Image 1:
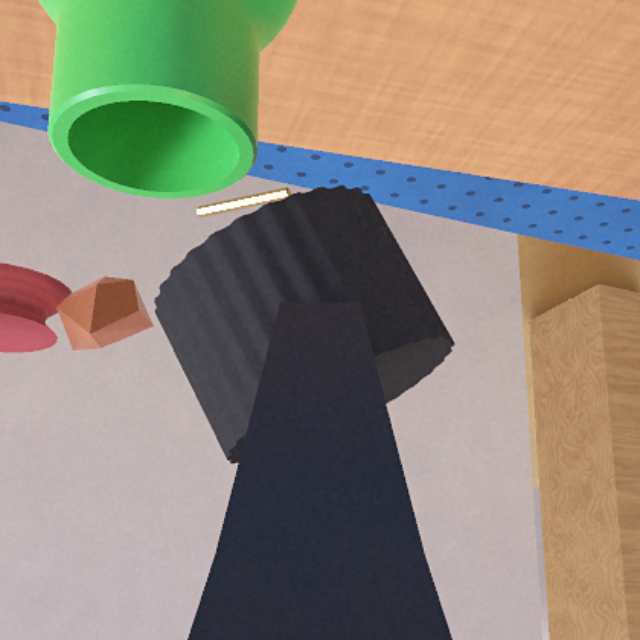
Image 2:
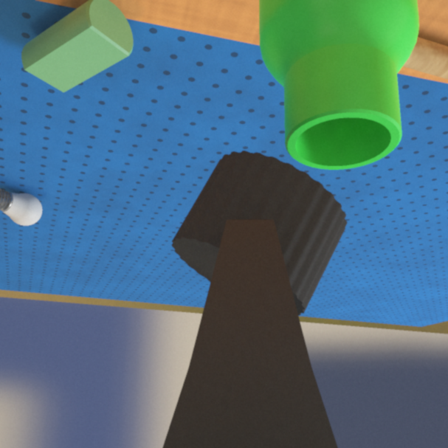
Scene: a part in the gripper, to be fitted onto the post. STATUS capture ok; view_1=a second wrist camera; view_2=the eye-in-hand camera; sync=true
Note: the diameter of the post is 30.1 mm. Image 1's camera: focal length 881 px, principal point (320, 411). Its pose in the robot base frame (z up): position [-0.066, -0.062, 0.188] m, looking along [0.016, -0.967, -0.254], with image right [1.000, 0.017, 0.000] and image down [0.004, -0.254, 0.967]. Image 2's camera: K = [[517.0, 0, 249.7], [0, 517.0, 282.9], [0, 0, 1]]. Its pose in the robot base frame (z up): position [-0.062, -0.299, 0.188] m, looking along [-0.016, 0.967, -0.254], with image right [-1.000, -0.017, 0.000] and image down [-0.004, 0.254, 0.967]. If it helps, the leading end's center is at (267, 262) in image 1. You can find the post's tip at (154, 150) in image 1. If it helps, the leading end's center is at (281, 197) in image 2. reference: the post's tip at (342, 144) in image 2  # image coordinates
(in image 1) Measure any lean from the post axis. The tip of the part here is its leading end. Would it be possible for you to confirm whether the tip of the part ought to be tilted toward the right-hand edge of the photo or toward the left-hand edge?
It ought to be tilted toward the right-hand edge.
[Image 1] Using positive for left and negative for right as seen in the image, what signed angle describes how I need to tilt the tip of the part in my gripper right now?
-27°
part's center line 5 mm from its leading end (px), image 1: (282, 291)
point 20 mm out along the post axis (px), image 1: (147, 277)
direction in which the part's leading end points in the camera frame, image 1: [-0.45, -0.87, 0.20]
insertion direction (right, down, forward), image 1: [0.00, -0.97, 0.25]
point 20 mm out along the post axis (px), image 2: (346, 215)
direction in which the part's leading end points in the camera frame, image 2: [0.45, -0.86, 0.25]
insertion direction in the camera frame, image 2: [0.00, -0.97, 0.25]
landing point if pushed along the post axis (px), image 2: (280, 138)
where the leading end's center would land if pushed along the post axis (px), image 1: (268, 160)
